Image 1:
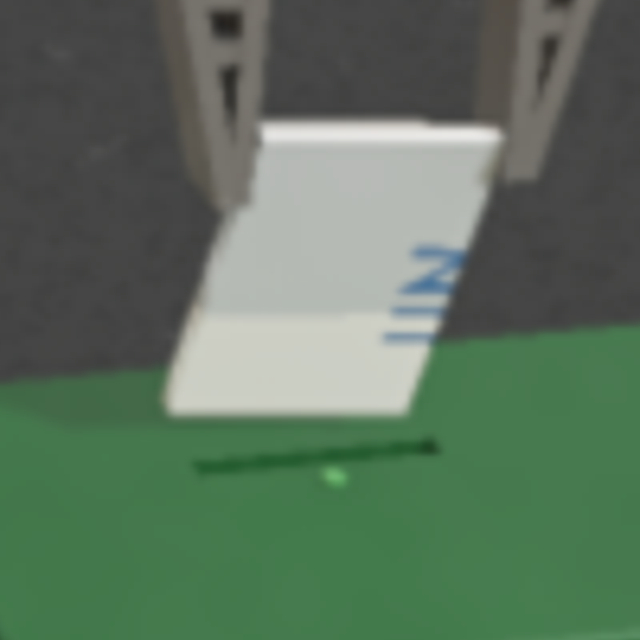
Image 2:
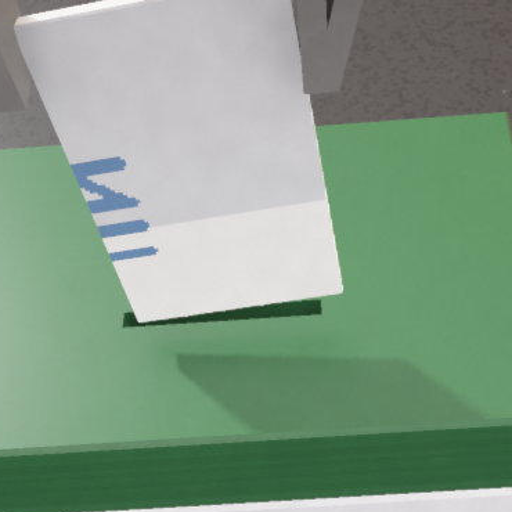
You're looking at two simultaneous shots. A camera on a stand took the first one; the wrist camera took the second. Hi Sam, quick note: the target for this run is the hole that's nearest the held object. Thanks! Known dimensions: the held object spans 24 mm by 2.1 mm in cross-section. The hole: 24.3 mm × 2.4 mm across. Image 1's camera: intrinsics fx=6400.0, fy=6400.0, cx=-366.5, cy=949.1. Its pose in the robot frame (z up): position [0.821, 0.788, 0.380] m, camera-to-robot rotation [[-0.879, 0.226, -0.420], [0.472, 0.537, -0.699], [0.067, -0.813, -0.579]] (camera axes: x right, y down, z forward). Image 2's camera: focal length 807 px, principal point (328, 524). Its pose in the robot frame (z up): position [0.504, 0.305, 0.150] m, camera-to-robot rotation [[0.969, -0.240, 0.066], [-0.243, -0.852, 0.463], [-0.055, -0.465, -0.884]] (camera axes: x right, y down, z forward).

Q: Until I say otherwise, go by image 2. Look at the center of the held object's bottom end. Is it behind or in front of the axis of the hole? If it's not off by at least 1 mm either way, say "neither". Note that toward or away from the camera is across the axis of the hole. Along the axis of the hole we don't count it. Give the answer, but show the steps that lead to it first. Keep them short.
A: Image 2: leading end at (239, 303), hole at (221, 313)
Image 1: leading end at (284, 406), hole at (317, 457)
Let g be the gap along the axis, d the offset away from image 2's camera, and s the offset to the right in image 2
s ≈ 2.3 mm
In image 2 it looks 0.6 mm out along the axis: 0.69 g + 0.72 d - 0.01 s = 0.6
In image 1 it looks 4.2 mm out along the axis: 0.86 g - 0.41 d - 0.3 s = 4.2
Solving: g = 4.2 mm, d = -3.1 mm
Final answer: in front
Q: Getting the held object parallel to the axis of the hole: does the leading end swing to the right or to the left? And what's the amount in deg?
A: left, 4 degrees
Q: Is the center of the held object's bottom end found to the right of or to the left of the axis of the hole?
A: right
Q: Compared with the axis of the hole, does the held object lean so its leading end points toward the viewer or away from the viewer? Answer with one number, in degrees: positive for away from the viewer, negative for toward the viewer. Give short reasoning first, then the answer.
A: If it were straight, the held object would be seen about 44° from end-on
It's seen about 54° from end-on
Its tail end leans 54 - 44 = 10° away from the viewer, so its leading end points toward the viewer
Final answer: -10
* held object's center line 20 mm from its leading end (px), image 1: (344, 237)
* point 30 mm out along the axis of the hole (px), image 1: (360, 173)
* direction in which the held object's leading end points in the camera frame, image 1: [-0.21, 0.71, 0.67]
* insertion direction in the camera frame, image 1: [-0.07, 0.81, 0.58]
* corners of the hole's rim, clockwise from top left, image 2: (124, 312), (321, 299), (321, 314), (122, 327)
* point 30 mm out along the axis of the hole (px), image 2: (164, 79)
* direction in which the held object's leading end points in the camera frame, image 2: [0.16, 0.60, 0.79]
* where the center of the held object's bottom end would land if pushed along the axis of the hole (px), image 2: (245, 328)
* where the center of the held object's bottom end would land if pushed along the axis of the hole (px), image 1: (278, 445)
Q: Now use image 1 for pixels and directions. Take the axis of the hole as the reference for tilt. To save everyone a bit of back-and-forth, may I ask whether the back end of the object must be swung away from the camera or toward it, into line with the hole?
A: Away
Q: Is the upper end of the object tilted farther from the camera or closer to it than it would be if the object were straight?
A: closer
